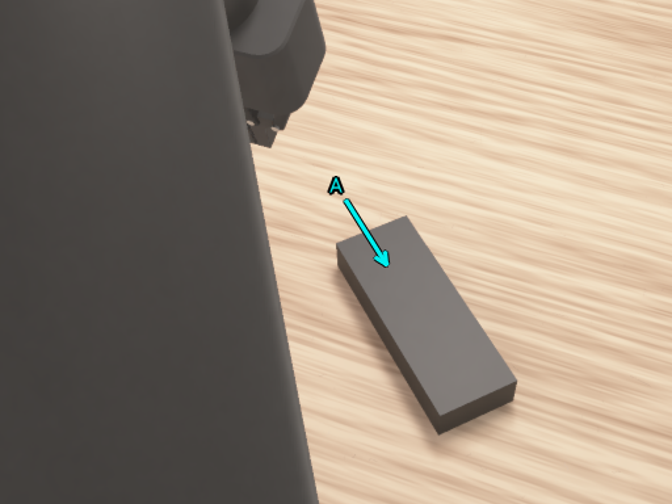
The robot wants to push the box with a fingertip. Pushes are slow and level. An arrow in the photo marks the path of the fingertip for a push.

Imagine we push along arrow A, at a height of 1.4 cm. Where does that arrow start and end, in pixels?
From (346, 201) to (386, 264)

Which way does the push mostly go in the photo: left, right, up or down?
down

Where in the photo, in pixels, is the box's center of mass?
(421, 319)

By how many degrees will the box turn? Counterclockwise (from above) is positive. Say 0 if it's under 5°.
0
